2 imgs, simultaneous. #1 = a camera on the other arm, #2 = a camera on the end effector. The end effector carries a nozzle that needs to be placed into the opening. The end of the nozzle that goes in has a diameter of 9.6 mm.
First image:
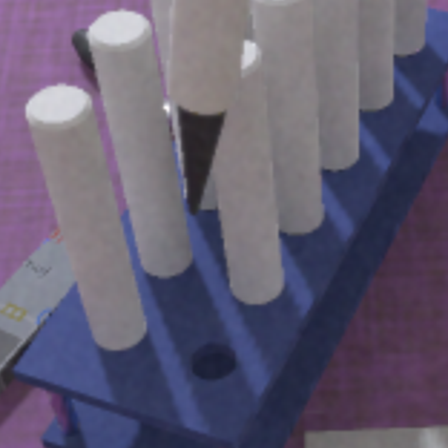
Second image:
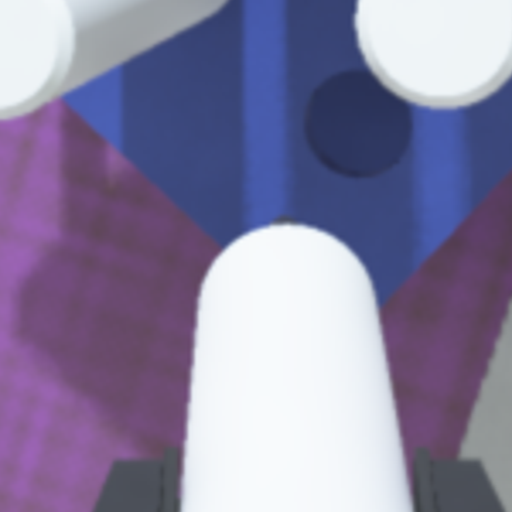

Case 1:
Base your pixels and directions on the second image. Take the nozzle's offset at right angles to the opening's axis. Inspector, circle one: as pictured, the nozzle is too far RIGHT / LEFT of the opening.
Right
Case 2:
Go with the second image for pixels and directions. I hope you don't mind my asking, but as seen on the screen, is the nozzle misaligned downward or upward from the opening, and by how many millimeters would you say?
Downward, 1 mm
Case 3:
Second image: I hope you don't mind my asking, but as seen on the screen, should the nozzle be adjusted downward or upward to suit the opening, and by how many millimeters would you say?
Upward, 1 mm
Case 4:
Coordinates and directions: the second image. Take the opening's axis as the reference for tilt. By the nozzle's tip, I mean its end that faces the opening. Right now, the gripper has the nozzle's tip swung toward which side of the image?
Left
